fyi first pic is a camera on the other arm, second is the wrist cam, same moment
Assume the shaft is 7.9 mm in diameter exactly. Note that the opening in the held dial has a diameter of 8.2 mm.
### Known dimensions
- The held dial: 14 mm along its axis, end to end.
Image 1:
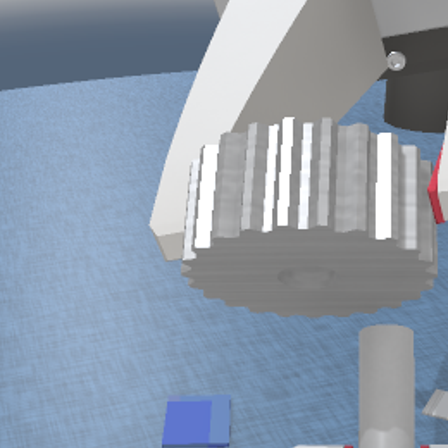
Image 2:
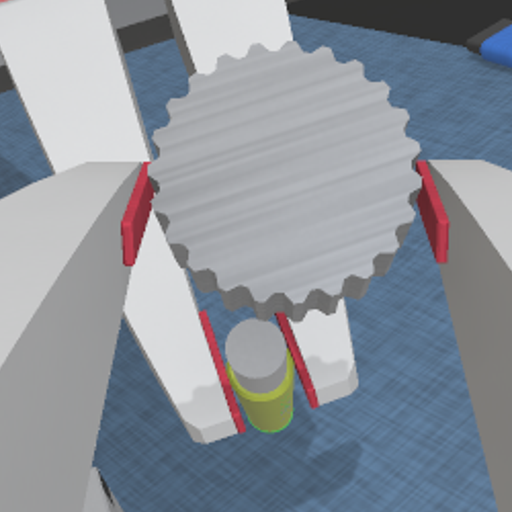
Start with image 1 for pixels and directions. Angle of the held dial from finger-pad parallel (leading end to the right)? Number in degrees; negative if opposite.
0
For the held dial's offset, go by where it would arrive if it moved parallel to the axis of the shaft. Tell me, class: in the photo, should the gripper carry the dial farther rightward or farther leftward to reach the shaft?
It should carry it farther rightward.
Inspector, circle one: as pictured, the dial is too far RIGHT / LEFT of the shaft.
Left
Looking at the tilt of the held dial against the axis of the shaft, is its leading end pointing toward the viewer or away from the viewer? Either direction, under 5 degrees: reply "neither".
neither
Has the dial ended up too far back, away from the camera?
No
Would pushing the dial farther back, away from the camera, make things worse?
No
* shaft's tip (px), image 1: [386, 332]
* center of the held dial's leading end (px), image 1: [308, 277]
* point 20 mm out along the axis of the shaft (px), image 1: [387, 208]
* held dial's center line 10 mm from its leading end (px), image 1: [311, 207]
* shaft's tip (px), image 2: [255, 348]
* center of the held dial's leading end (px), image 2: [285, 198]
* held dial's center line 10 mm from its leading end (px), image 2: [284, 177]
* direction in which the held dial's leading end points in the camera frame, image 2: [-0.07, 0.35, 0.93]
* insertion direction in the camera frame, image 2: [-0.07, 0.35, 0.93]
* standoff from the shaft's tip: 2.0 mm
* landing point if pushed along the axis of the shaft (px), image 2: [285, 202]
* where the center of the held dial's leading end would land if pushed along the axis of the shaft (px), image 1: [308, 292]
